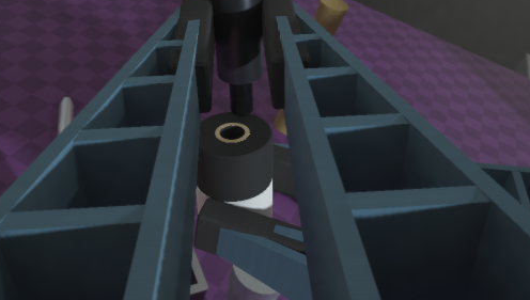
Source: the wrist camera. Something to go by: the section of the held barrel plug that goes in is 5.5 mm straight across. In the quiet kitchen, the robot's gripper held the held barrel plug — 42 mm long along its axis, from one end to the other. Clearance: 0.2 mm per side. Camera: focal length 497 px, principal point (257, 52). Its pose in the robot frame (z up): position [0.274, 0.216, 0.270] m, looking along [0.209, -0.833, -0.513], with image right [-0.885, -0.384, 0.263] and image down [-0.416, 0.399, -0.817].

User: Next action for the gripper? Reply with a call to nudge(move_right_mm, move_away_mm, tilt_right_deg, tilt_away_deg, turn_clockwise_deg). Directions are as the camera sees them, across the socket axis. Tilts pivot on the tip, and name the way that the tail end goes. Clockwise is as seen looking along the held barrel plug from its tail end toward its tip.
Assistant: nudge(-2.5, -8.3, 1, 3, 0)
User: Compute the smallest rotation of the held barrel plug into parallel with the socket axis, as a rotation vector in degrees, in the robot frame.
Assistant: [3, 0, -1]
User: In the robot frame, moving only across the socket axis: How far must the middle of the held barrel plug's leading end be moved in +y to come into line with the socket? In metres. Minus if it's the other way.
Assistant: 0.0085
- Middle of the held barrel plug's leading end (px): (242, 111)
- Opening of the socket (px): (232, 132)
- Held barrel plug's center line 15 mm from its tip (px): (239, 57)
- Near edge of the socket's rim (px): (232, 139)
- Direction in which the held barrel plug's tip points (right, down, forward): [0.02, 0.88, 0.47]
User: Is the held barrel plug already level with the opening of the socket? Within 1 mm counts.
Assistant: Yes
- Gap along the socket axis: 0.0002 m
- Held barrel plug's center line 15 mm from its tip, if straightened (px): (240, 55)
